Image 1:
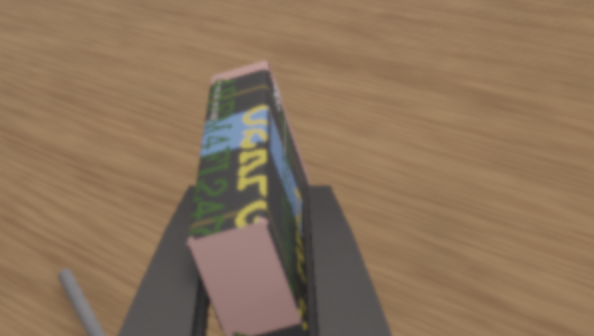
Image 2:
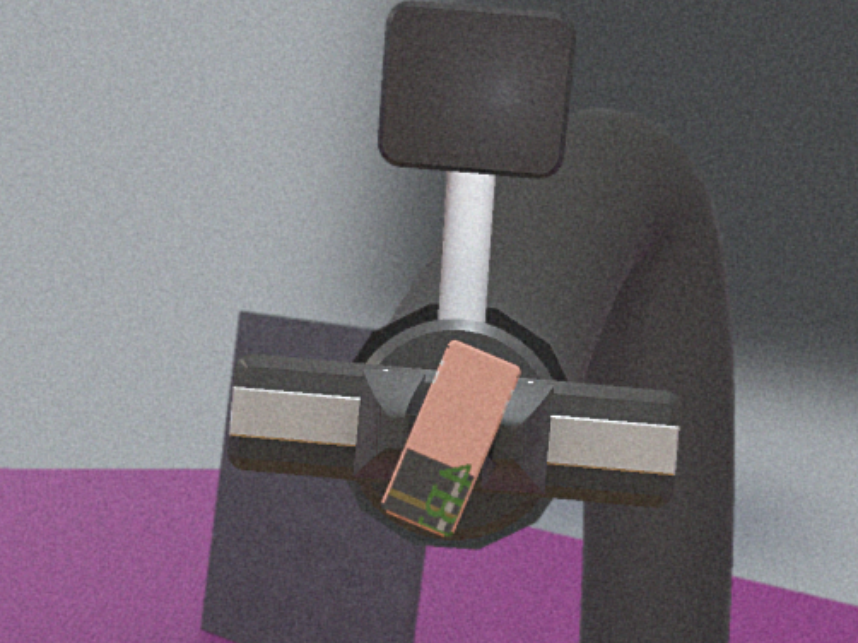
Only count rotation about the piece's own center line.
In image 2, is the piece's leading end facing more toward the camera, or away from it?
toward
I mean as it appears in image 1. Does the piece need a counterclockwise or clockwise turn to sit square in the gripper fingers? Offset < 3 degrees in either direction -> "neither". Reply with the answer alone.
clockwise
